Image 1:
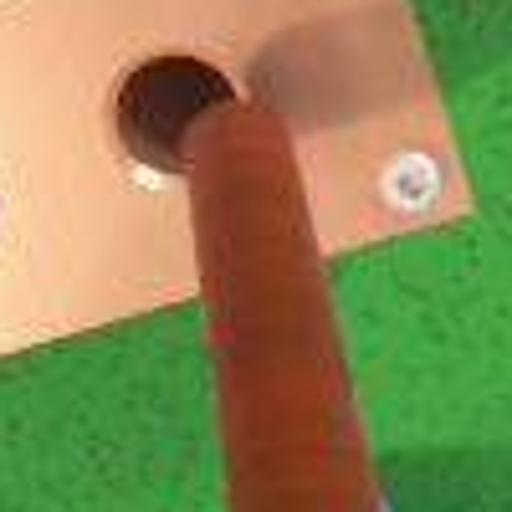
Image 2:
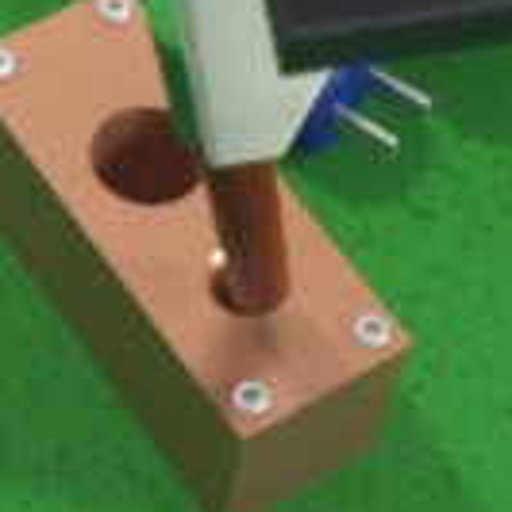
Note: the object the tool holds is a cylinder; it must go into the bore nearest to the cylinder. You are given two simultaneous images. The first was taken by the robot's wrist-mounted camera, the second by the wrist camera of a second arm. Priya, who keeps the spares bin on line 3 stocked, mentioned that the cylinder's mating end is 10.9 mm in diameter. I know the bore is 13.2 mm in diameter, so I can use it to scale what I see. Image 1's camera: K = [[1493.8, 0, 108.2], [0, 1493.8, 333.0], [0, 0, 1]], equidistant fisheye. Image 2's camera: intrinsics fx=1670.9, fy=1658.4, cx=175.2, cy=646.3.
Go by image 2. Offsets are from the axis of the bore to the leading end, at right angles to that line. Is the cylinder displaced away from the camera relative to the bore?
No
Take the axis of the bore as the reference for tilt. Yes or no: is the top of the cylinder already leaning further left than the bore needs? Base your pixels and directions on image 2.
yes
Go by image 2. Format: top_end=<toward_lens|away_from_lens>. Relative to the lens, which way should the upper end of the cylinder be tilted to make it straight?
top_end=away_from_lens
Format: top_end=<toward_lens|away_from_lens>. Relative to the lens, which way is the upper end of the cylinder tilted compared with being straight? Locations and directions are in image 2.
top_end=toward_lens
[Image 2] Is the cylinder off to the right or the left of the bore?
It's off to the right.
